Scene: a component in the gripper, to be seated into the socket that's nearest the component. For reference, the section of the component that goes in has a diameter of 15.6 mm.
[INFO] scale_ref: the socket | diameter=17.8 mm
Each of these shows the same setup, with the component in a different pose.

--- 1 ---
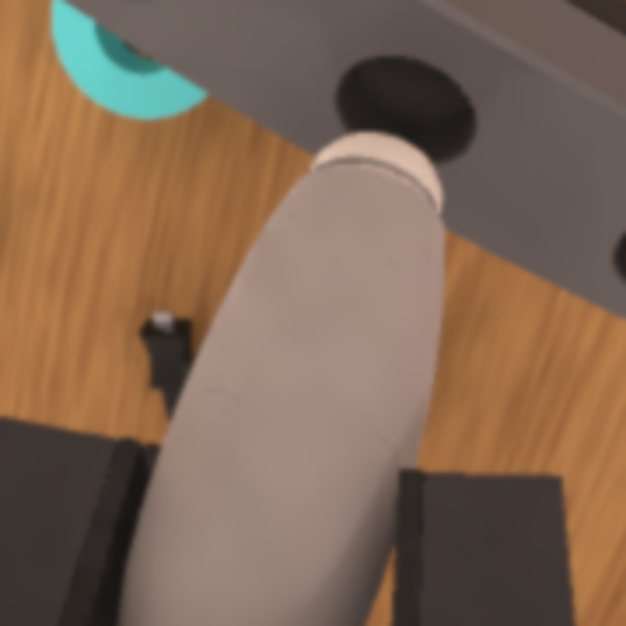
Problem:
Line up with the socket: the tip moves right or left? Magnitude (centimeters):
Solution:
0.00 cm
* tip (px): (380, 174)
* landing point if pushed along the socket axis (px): (404, 113)

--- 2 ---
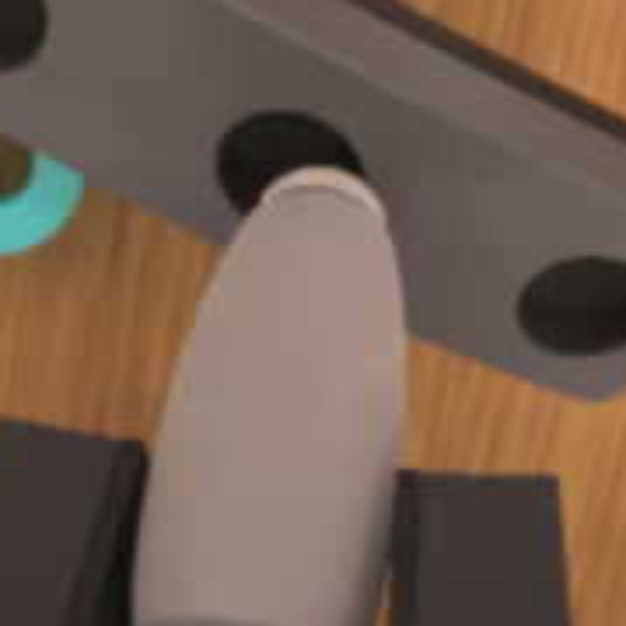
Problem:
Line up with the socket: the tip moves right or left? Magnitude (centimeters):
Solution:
0.52 cm left
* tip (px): (324, 210)
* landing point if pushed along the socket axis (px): (324, 208)
